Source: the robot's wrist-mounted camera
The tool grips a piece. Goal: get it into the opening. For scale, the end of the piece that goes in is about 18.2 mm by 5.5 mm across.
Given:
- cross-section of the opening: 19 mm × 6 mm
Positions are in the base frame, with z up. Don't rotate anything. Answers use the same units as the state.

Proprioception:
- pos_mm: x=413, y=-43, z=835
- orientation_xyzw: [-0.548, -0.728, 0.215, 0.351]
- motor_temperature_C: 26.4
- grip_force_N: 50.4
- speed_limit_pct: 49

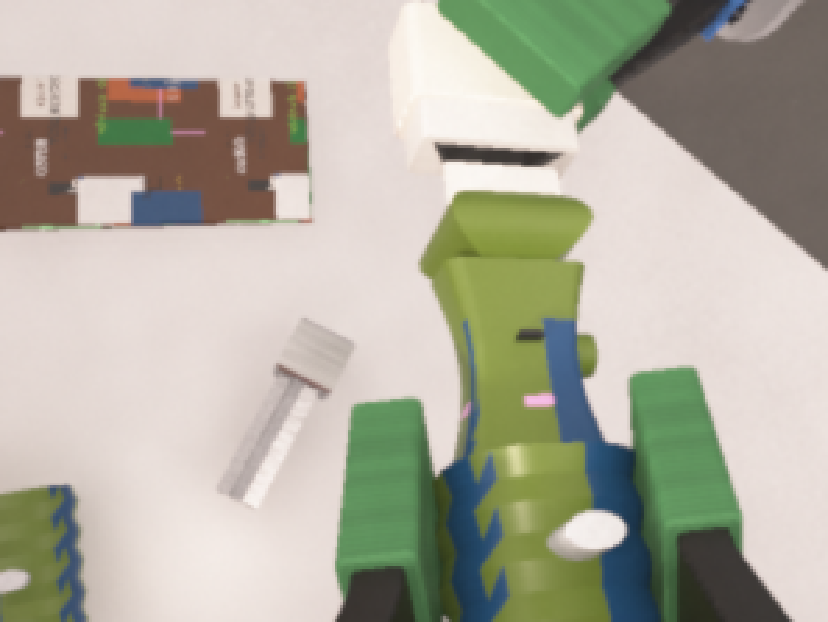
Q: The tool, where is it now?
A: x=413, y=-43, z=835
